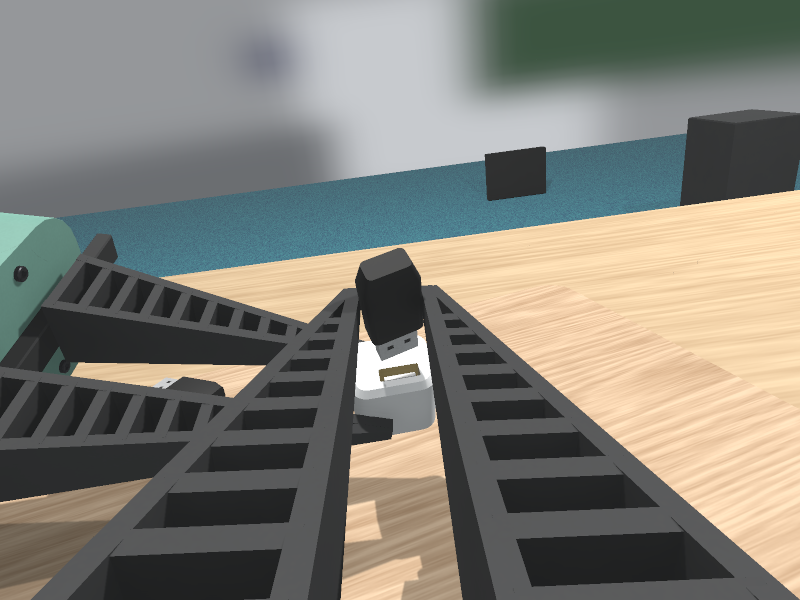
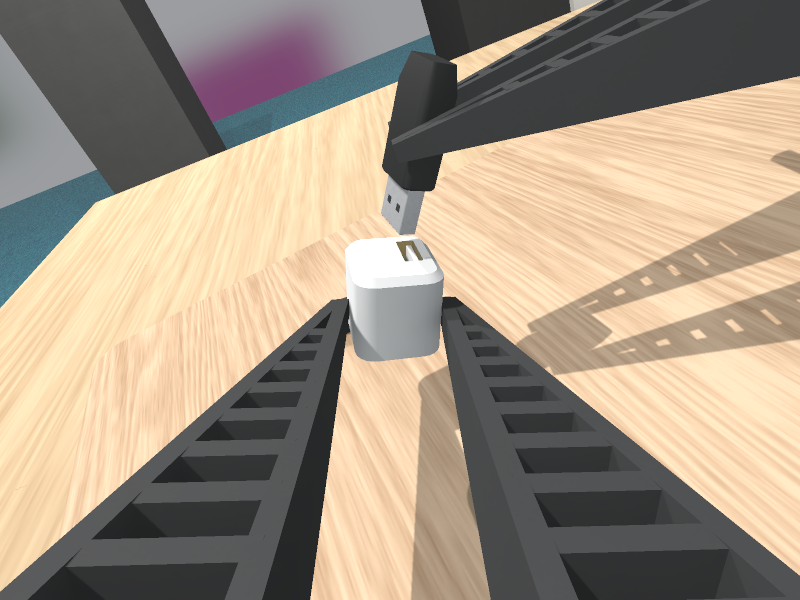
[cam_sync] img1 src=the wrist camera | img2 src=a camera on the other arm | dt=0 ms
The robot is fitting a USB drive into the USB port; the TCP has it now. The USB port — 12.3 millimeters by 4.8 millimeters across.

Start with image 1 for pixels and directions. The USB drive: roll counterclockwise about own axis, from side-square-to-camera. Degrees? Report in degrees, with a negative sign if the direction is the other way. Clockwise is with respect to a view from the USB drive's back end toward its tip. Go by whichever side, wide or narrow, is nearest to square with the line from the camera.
17
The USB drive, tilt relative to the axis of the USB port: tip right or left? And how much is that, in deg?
right, 2 degrees
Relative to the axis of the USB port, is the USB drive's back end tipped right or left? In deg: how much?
left, 2 degrees
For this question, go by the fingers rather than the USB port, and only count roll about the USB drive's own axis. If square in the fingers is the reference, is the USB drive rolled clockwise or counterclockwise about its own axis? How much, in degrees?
counterclockwise, 22 degrees
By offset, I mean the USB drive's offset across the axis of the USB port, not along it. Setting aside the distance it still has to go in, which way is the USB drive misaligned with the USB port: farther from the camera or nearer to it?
Farther
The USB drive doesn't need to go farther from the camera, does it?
No, it doesn't.
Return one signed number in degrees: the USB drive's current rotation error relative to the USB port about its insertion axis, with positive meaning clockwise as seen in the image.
-13
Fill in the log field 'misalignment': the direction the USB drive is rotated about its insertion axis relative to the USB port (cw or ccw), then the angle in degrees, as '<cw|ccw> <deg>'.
ccw 13
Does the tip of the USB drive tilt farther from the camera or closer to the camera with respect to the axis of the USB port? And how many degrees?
farther, 10 degrees
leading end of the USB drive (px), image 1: x=397, y=348
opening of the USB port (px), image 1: x=399, y=372
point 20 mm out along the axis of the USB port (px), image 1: x=396, y=327
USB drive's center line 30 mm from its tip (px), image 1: x=388, y=287
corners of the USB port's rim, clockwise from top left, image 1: x=378, y=369, x=417, y=362, x=420, y=375, x=380, y=382
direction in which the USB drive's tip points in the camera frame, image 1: [0.06, 0.58, 0.81]
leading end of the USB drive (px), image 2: x=397, y=224
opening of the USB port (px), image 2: x=409, y=250
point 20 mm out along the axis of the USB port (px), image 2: x=411, y=175
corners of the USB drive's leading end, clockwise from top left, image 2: x=380, y=214, x=395, y=214, x=415, y=235, x=398, y=235
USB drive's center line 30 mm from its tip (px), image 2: x=423, y=103
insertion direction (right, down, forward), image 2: [-0.02, 0.86, 0.51]
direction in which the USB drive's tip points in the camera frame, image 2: [-0.20, 0.83, 0.52]
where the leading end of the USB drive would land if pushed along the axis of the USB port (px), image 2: x=396, y=251
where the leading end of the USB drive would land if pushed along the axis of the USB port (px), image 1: x=398, y=364
